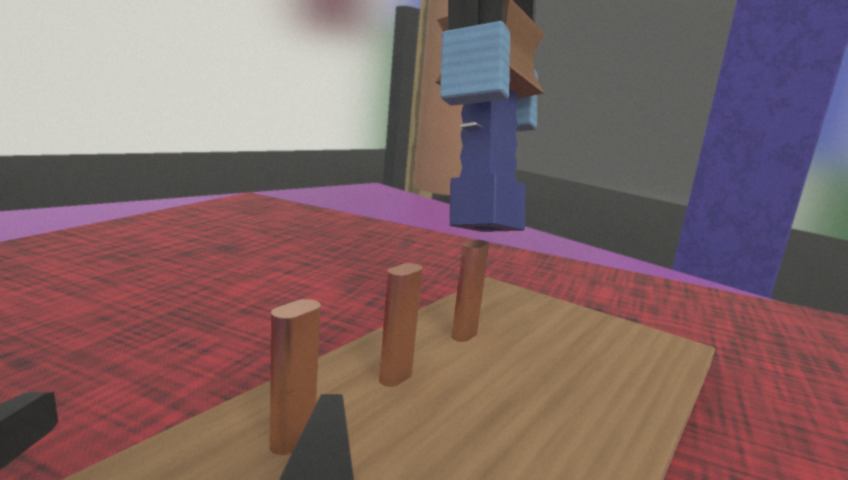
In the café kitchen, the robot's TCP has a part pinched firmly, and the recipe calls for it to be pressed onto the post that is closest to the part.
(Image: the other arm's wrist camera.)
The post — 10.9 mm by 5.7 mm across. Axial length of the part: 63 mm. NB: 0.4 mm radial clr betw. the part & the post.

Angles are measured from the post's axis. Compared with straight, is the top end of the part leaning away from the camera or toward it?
Away

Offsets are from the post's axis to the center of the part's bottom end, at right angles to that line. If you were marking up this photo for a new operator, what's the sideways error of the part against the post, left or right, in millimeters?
Right, 3 mm

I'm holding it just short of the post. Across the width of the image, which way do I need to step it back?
To the left.

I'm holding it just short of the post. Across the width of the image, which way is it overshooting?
To the right.

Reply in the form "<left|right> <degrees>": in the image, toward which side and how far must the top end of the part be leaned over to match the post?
right 6

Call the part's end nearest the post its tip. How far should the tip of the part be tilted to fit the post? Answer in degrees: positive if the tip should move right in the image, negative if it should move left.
-6°
